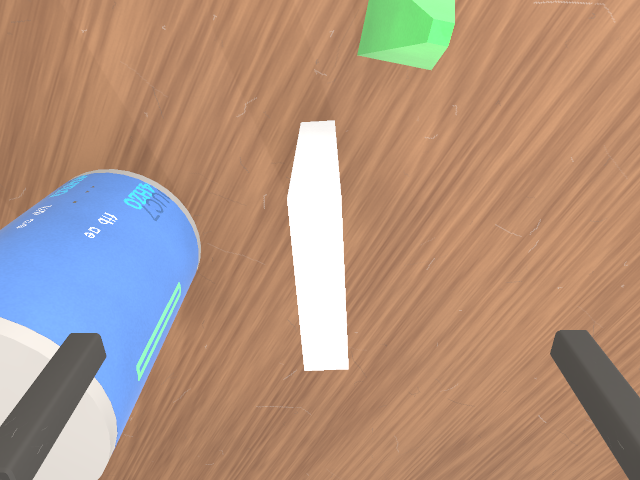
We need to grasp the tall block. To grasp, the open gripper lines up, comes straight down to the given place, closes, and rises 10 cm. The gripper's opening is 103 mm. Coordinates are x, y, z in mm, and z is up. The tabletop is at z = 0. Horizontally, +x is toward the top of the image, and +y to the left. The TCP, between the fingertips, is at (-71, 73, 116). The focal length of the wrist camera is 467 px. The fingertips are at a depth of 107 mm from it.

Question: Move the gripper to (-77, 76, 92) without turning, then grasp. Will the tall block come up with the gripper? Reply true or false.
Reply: false

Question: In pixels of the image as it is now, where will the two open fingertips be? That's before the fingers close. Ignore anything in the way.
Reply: (134, 305) and (499, 302)
